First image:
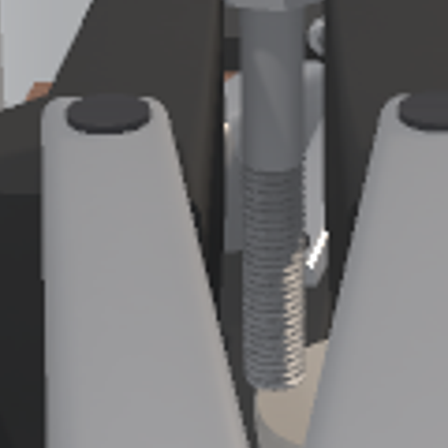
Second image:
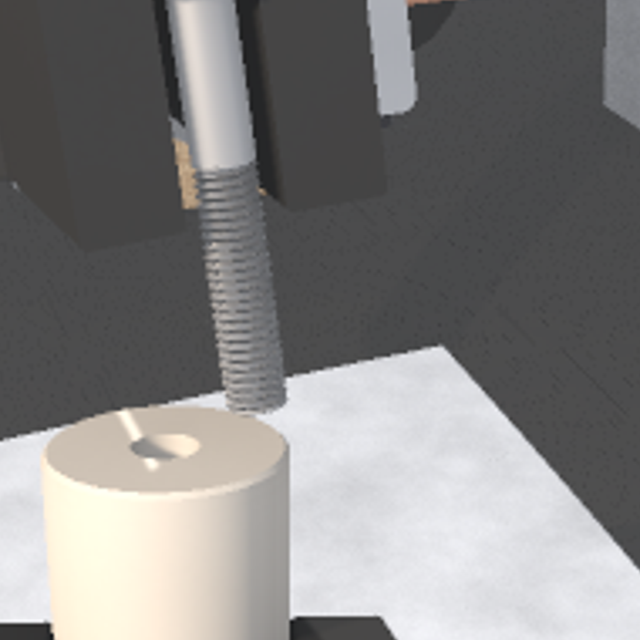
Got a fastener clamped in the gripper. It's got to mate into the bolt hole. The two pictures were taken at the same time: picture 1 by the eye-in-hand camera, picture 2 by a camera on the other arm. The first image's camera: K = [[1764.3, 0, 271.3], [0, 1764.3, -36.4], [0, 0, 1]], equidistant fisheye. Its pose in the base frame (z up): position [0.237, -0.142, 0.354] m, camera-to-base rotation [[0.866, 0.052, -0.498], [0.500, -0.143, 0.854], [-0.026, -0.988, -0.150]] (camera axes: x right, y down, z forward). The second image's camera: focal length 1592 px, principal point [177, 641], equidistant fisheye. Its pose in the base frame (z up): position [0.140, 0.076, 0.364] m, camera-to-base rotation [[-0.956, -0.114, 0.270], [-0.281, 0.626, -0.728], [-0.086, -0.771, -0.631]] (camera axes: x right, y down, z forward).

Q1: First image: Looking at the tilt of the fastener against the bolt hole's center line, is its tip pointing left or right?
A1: Left

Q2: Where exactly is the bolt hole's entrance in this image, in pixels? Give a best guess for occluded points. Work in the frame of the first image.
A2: [369, 388]

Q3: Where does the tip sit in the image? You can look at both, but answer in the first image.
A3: [274, 376]

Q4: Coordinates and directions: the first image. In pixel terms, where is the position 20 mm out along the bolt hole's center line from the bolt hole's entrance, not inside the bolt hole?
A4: [343, 171]

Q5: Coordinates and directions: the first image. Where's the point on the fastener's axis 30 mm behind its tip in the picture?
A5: [272, 31]

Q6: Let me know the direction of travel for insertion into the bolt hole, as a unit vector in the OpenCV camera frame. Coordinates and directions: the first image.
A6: [0.12, 0.94, 0.32]

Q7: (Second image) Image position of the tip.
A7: [257, 404]

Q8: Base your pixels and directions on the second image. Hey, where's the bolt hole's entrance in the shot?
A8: [165, 446]

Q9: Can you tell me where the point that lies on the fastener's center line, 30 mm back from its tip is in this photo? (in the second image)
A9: [203, 25]

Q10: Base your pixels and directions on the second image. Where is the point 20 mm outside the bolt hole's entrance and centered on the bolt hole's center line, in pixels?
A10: [156, 193]

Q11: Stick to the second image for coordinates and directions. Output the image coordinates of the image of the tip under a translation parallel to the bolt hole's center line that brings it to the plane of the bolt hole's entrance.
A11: [257, 434]

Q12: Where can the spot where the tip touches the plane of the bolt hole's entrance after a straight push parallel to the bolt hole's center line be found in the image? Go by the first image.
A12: [278, 402]

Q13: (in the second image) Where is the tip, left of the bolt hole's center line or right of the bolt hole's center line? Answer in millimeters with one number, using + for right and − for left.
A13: +7.2

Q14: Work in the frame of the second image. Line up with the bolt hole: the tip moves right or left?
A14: Left
